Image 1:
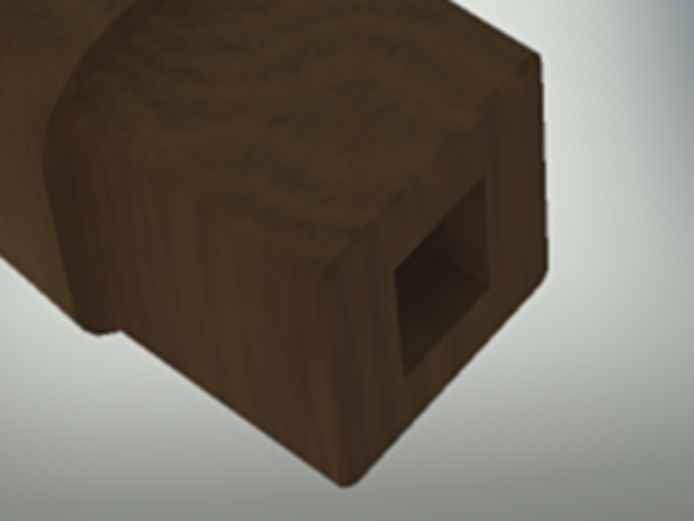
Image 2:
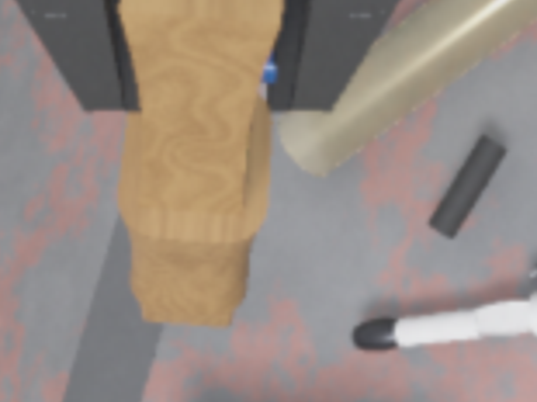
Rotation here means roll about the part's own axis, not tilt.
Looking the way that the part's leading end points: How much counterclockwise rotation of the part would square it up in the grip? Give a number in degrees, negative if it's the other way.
5
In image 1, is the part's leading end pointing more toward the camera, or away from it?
Toward
